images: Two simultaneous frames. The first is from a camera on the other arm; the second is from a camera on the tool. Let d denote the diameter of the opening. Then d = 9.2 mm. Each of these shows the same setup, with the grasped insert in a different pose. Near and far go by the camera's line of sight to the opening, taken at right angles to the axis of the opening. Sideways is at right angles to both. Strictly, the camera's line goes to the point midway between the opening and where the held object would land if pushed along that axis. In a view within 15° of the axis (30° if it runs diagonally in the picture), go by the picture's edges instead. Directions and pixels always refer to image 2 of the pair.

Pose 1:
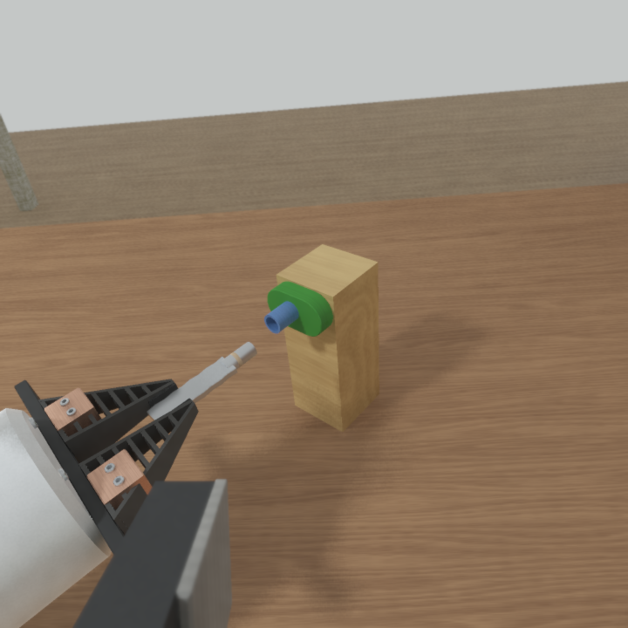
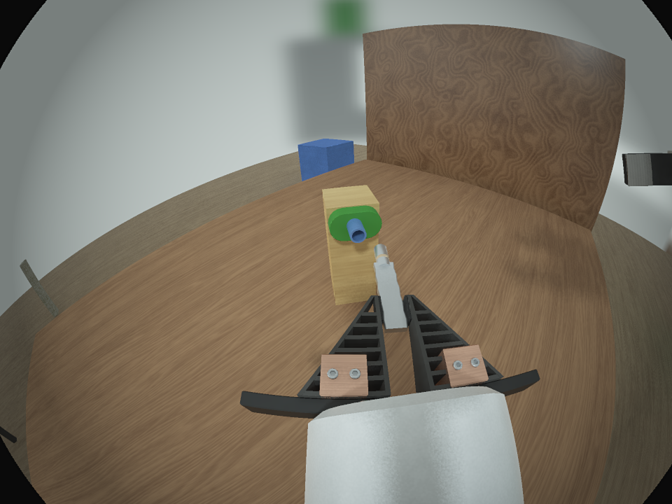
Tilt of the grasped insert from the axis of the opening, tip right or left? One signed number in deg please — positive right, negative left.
9
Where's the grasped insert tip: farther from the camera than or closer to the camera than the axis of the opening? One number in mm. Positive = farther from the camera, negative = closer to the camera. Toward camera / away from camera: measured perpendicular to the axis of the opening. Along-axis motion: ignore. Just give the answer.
-0.4
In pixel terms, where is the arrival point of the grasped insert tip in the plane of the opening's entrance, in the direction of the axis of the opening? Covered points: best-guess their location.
(371, 229)

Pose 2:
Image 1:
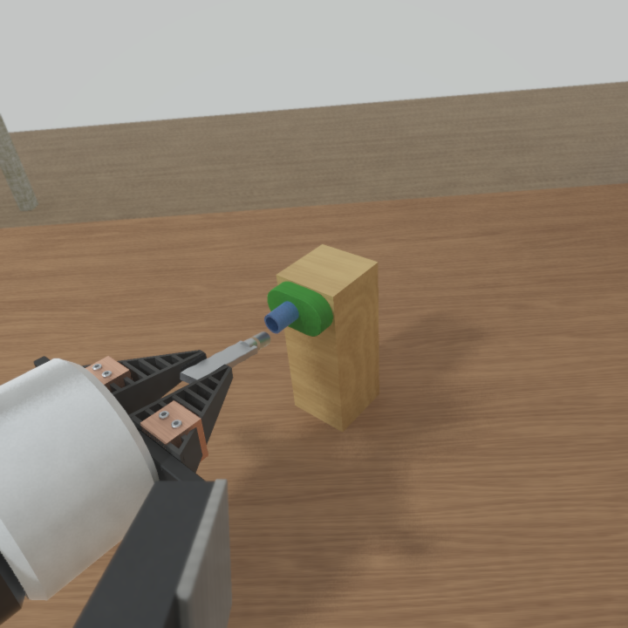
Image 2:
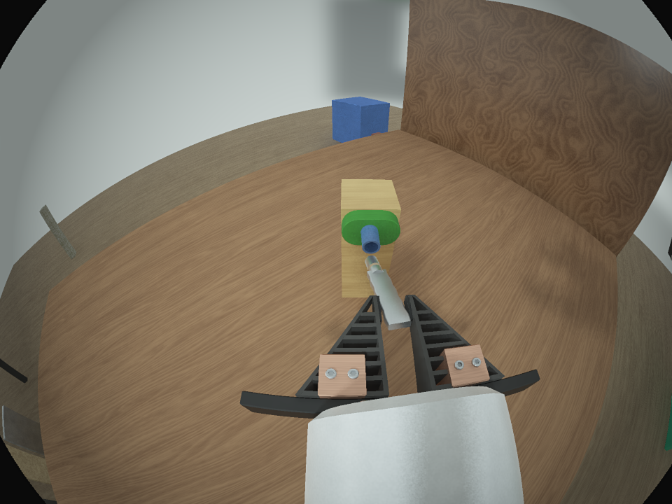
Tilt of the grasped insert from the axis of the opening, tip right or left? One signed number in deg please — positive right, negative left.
-10
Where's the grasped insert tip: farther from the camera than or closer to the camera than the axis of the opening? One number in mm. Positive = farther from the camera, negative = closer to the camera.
5.5
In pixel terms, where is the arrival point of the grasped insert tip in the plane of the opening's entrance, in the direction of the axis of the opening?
(370, 253)

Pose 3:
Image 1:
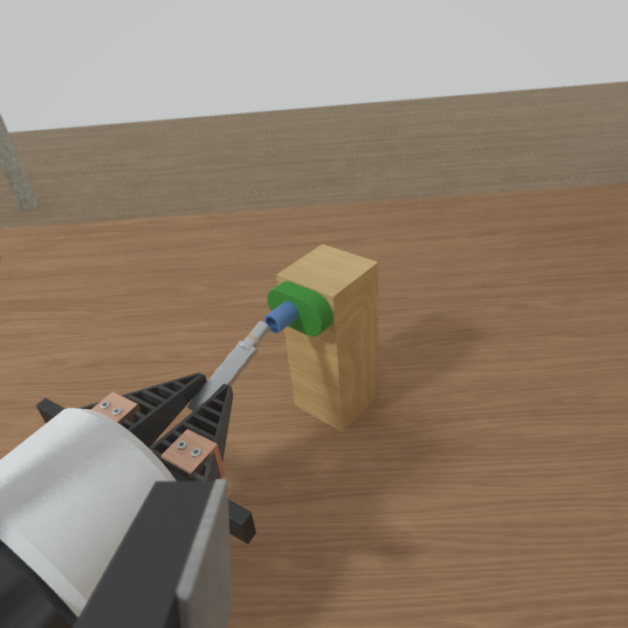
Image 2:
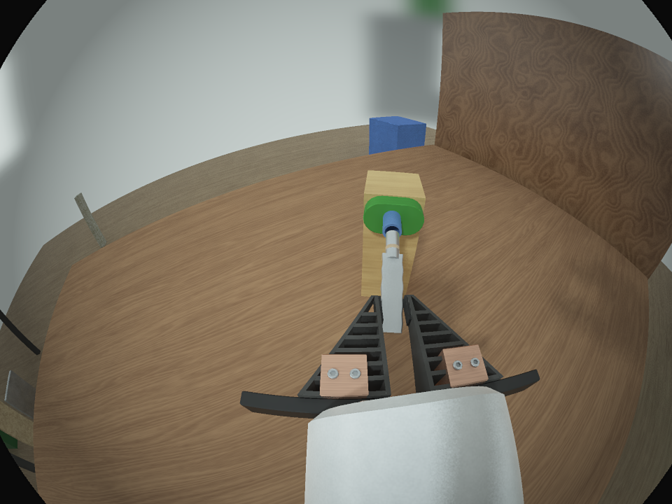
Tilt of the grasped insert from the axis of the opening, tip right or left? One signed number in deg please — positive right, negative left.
0
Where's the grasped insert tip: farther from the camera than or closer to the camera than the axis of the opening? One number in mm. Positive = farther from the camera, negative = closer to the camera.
-2.1
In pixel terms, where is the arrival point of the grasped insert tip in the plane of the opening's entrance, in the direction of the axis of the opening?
(392, 229)

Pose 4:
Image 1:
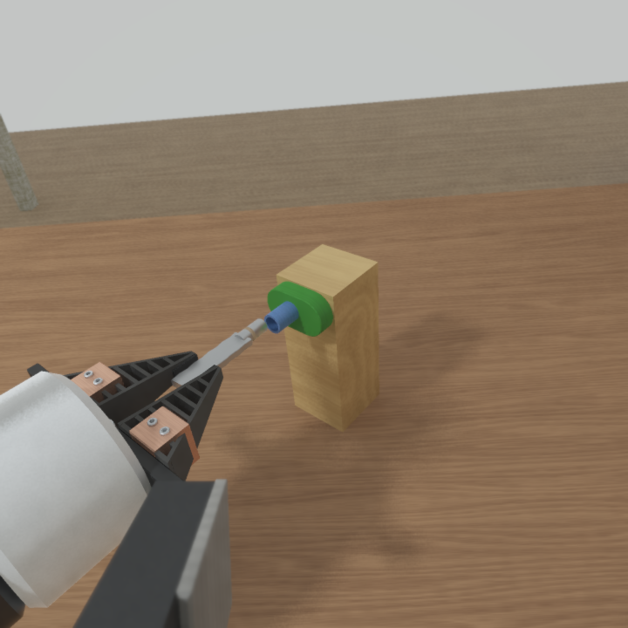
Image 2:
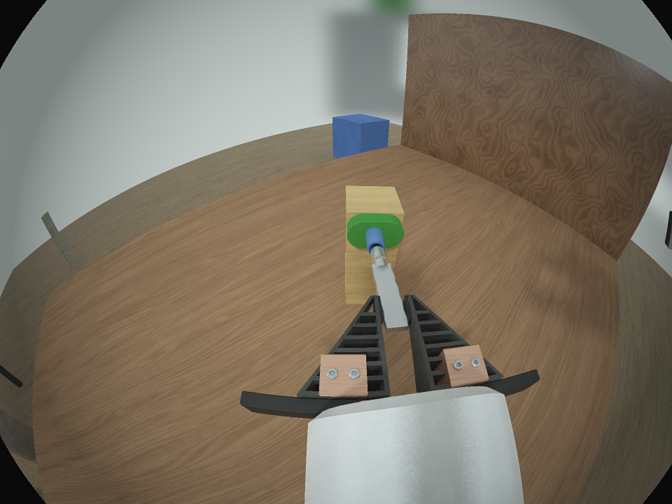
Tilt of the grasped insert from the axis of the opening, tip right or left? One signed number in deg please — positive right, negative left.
-4
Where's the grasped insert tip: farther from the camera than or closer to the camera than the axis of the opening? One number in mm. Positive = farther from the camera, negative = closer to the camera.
-3.8
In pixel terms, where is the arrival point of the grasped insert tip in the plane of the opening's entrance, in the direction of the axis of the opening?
(375, 244)

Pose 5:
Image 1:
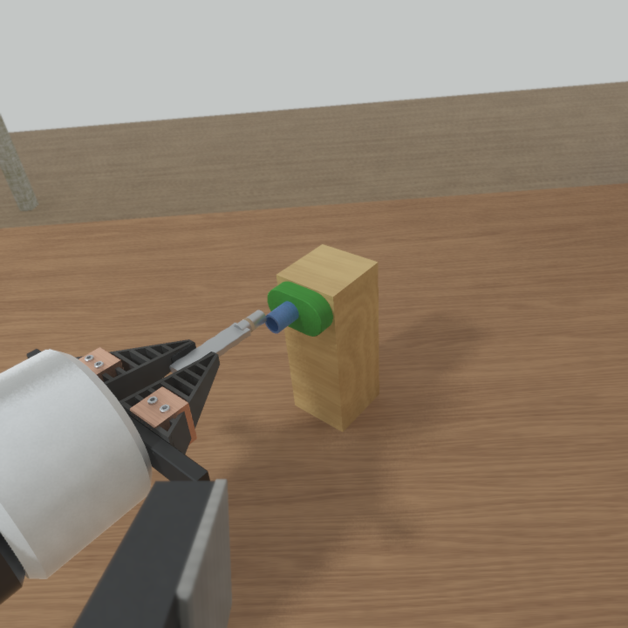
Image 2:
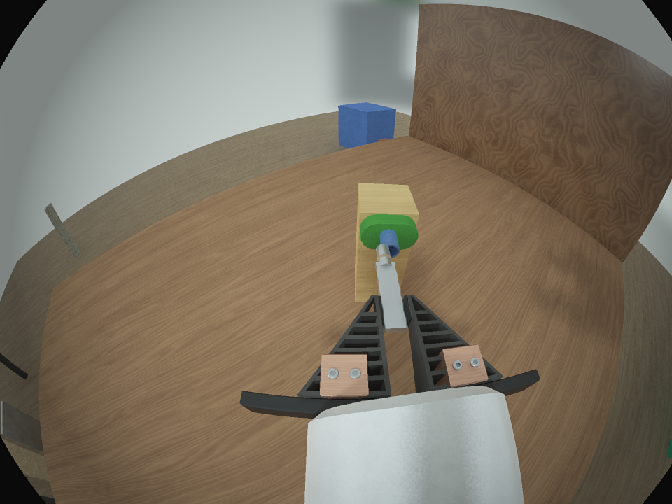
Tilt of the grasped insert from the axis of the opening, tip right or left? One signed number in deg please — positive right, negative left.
-2
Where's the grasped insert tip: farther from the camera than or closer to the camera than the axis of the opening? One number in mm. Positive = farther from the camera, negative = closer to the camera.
-5.2
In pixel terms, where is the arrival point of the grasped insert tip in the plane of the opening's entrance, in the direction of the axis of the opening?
(382, 247)

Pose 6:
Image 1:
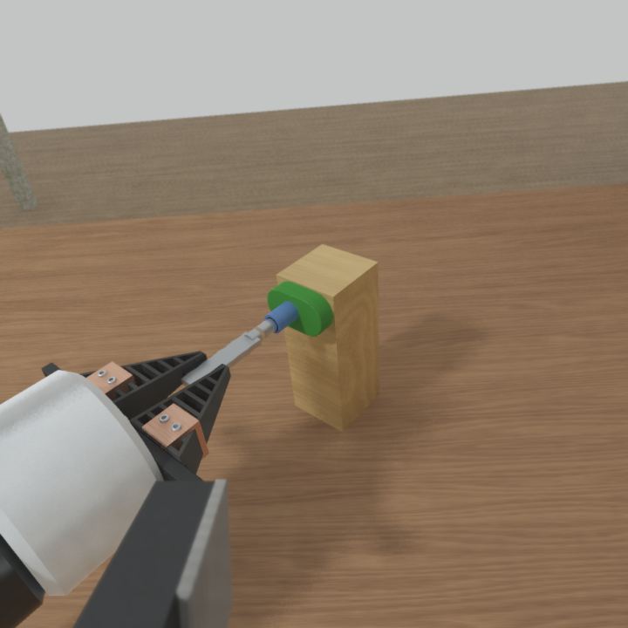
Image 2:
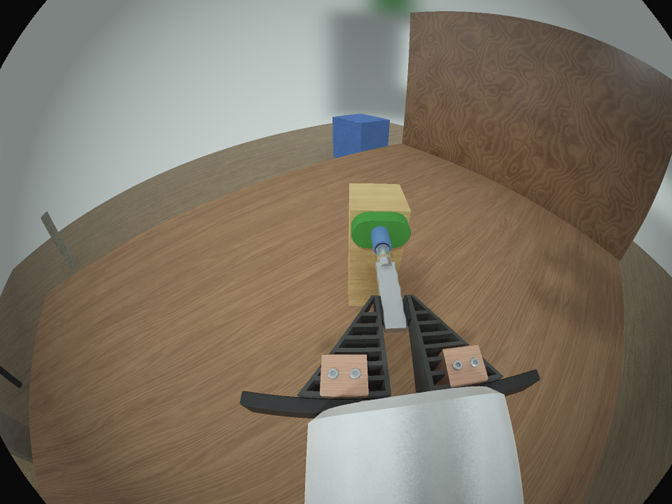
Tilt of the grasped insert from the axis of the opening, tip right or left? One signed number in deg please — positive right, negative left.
0
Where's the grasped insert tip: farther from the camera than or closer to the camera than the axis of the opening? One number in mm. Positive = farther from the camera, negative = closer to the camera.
0.0
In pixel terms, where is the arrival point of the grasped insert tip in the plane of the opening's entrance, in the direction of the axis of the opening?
(382, 248)
